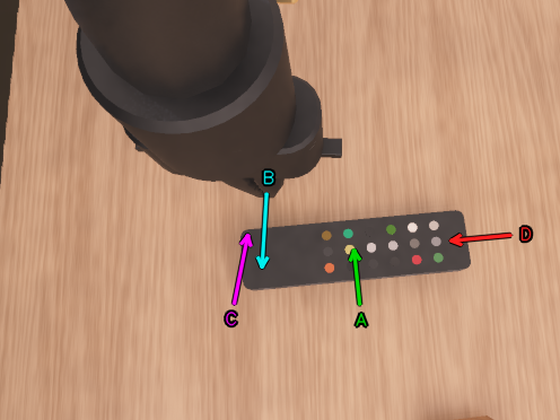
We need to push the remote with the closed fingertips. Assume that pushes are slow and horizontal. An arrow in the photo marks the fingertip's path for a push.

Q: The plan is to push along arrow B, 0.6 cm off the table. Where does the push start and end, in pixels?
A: From [266, 194] to [262, 266]

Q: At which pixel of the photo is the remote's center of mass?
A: [354, 250]

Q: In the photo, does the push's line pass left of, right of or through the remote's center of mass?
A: Left of it

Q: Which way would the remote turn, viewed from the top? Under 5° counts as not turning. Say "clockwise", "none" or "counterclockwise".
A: counterclockwise
